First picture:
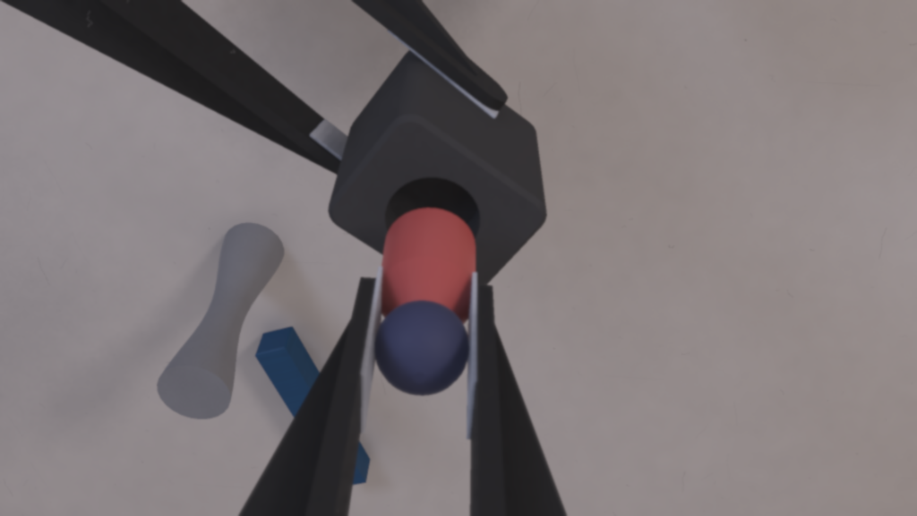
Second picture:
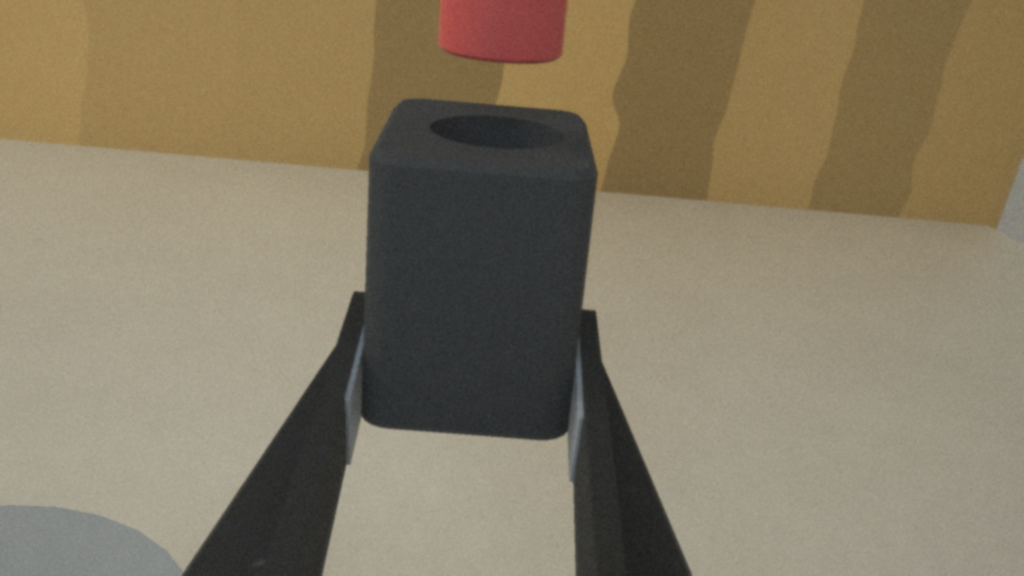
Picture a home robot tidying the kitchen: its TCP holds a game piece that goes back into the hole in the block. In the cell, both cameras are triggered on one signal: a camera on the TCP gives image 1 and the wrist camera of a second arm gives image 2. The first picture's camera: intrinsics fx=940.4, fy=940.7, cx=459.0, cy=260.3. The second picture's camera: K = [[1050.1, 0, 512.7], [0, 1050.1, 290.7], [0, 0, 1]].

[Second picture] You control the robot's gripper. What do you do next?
It's lined up and straight, so guide it straight in.
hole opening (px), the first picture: (432, 219)
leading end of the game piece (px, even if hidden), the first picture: (430, 246)
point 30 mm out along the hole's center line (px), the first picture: (424, 314)
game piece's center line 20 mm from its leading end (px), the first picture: (424, 312)
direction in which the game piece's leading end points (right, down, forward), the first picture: [0.02, -0.53, 0.85]
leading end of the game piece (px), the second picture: (500, 52)
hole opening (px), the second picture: (497, 131)
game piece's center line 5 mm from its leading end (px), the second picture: (503, 12)
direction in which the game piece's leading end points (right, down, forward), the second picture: [-0.08, 0.92, 0.38]
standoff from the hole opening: 10.2 mm
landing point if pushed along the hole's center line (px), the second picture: (494, 131)
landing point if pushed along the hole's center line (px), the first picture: (432, 217)
